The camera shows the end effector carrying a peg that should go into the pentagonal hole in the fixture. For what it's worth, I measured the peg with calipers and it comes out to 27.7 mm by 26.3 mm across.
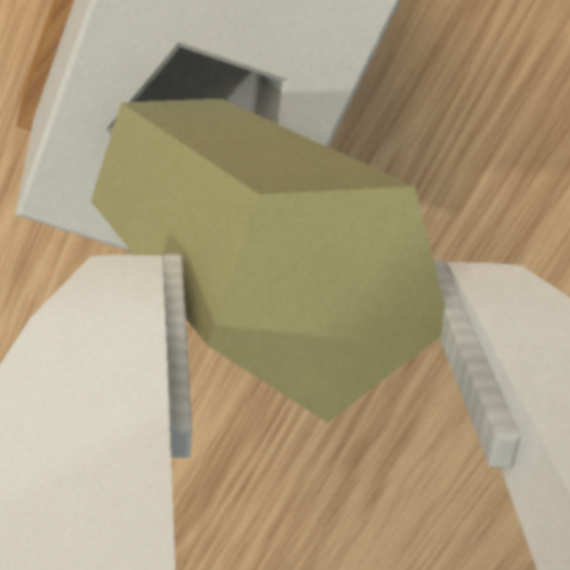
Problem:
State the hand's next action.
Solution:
Swing the peg's tail end 13° to the left and 14° further from the camera, pivoting on its leading end. Roll it 19° clockwise, as seen from its tail end. Move the peg 6.0 mm to the right and 4.0 mm nearer to the camera. Then guide it straight in.
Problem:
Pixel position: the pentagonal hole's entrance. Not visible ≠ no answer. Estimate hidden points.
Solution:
(204, 131)
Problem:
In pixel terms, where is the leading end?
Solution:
(171, 171)
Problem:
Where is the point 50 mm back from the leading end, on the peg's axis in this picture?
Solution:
(263, 243)
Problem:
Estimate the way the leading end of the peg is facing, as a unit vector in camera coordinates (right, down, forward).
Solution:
[-0.16, -0.27, 0.95]
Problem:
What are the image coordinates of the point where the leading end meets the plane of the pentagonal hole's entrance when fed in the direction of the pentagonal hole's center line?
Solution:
(170, 156)
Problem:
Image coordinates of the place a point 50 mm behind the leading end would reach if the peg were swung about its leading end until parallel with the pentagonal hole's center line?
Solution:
(179, 338)
